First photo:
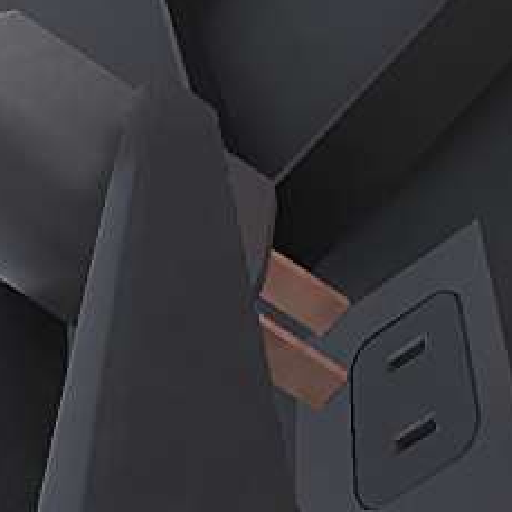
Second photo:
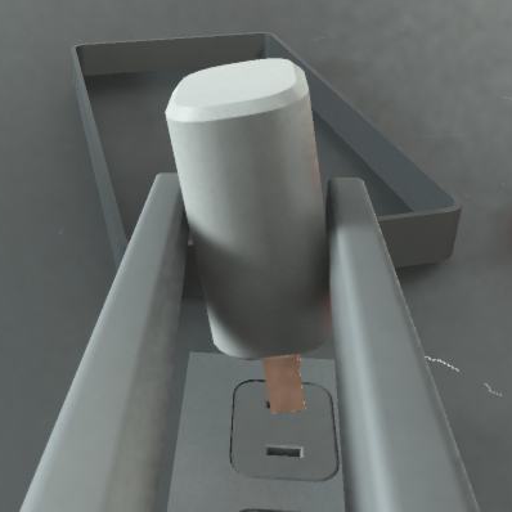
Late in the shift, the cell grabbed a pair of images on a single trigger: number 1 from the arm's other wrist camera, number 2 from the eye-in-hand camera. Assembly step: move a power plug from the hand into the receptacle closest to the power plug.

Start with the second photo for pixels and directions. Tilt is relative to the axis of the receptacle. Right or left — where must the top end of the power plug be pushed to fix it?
It must be pushed to the right.

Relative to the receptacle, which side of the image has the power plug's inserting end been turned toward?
Right

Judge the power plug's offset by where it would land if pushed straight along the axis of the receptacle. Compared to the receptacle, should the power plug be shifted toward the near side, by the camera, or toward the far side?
Toward the far side, 4 mm.

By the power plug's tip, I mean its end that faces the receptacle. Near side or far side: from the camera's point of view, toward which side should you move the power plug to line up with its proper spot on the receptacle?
Far side

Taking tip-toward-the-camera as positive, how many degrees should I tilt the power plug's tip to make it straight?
-4 degrees

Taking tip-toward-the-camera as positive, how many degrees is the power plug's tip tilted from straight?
4 degrees
